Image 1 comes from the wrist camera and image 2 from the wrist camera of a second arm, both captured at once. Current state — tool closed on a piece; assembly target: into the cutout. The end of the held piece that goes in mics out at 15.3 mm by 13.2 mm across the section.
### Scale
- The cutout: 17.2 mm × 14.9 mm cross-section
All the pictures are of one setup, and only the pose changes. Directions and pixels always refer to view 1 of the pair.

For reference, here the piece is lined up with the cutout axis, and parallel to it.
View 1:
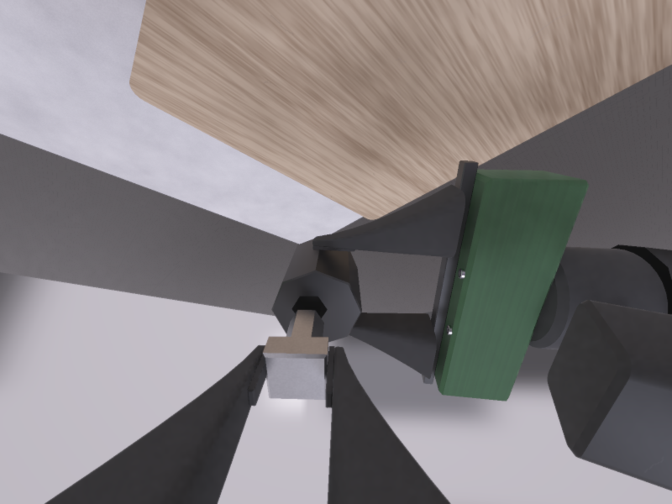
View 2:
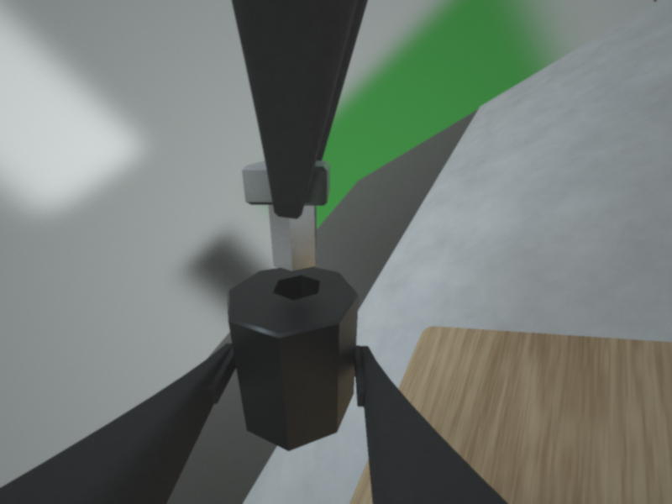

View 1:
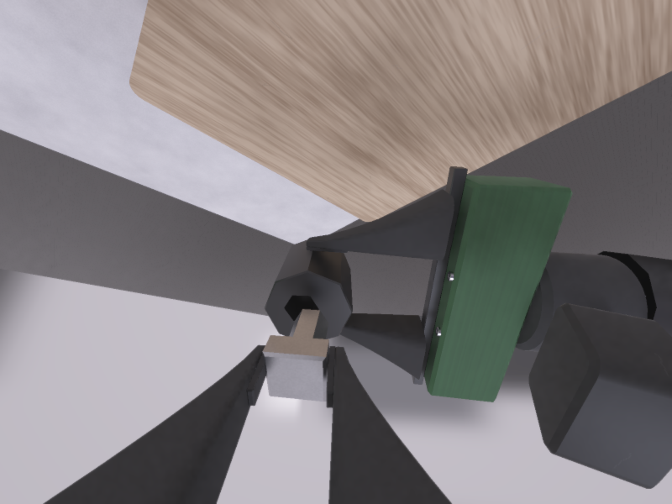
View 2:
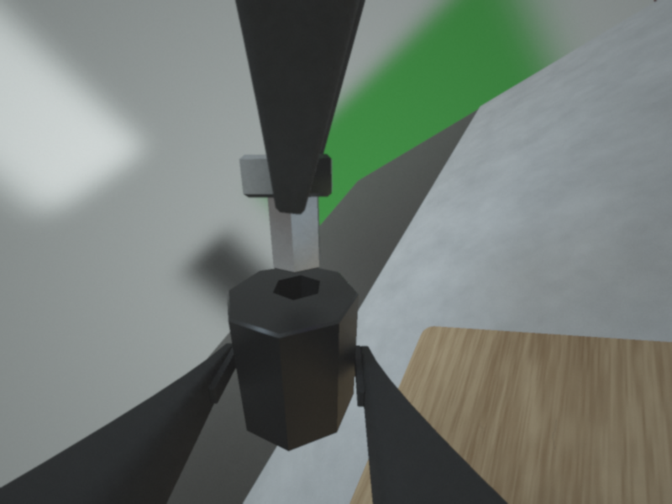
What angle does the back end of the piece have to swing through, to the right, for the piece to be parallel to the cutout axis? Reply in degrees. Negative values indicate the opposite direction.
4
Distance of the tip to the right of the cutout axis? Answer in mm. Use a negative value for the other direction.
6.0
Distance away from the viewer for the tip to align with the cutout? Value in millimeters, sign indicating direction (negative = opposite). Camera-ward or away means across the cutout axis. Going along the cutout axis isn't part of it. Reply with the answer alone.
2.8
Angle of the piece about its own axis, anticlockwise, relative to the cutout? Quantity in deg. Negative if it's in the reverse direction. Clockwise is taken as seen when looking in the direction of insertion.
1
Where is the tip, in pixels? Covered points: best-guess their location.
[312, 321]
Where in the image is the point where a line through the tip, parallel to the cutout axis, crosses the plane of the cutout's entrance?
[314, 306]

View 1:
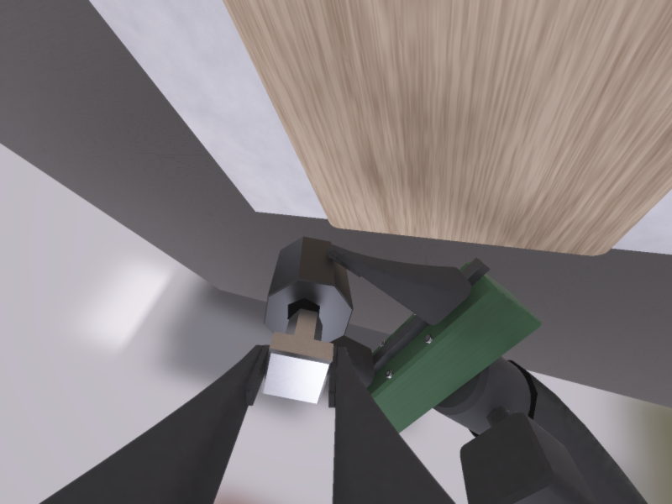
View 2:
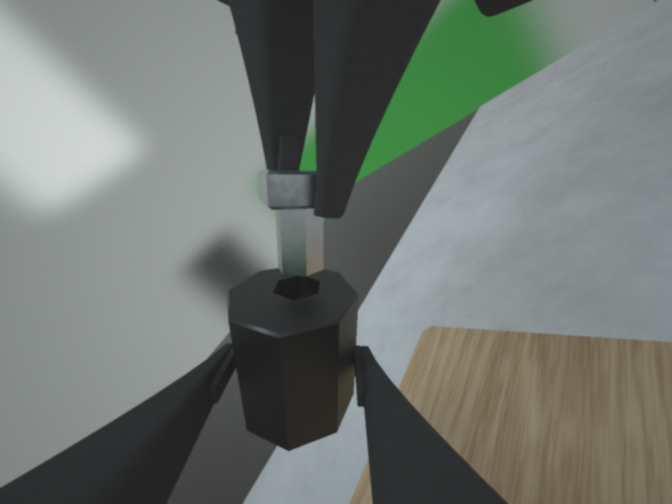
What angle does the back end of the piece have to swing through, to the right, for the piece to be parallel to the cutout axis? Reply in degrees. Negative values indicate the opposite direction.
5
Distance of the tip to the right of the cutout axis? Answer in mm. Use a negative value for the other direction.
1.5
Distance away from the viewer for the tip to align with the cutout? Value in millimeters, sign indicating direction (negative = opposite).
0.8
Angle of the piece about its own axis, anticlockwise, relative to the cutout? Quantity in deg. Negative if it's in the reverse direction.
22
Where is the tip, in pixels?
[306, 321]
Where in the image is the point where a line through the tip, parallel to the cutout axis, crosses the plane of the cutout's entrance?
[306, 311]

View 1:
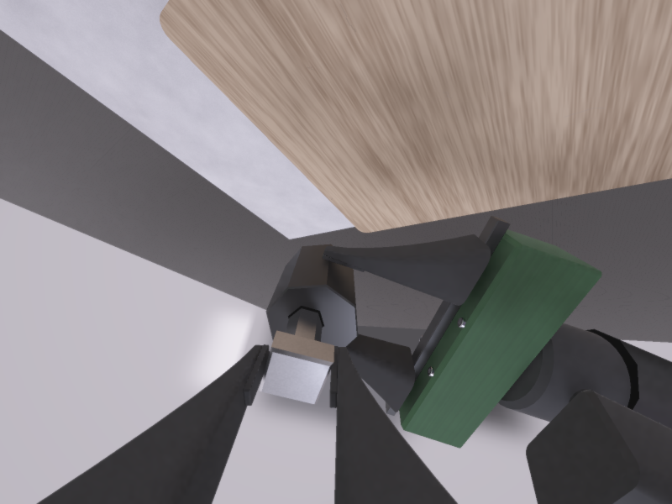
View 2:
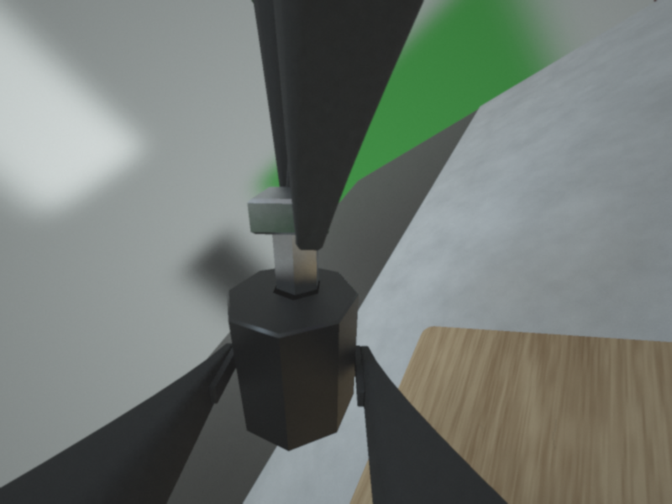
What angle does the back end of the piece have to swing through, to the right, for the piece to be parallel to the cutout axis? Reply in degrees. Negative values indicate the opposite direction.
0
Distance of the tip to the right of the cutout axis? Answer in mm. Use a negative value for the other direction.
-0.1
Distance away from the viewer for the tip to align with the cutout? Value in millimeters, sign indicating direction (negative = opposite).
0.4
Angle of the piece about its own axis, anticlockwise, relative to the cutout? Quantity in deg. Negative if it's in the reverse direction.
0
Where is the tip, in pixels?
[306, 321]
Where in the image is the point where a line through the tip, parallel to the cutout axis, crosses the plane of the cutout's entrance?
[306, 320]
